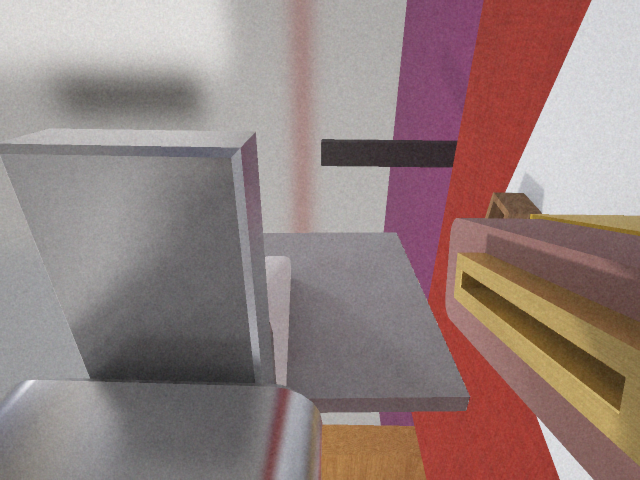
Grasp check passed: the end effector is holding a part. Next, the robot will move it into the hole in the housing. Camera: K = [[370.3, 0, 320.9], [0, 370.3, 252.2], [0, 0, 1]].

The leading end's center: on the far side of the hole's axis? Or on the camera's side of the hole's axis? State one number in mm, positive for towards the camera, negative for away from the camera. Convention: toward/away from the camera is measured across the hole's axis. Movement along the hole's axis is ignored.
-3.4
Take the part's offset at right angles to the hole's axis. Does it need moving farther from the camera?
No.
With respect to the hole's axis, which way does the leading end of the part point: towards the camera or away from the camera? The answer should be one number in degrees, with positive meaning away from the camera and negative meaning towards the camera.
1
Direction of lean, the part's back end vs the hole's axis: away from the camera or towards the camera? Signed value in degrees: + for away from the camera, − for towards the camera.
-1
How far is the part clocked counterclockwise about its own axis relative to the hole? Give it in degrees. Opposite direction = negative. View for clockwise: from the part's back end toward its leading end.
-18
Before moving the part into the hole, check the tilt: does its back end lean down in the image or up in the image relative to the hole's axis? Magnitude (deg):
Down, 1°
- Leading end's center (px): (421, 294)
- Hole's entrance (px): (511, 315)
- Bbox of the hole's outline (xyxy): [460, 270, 624, 411]
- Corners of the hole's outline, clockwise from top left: (461, 270), (624, 377), (617, 411), (460, 287)
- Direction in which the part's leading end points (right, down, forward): [1.00, -0.01, 0.01]
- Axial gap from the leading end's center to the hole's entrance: 20.4 mm
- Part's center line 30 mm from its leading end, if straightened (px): (301, 293)
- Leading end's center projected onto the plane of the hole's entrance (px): (503, 296)
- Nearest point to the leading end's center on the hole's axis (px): (425, 313)
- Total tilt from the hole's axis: 2°
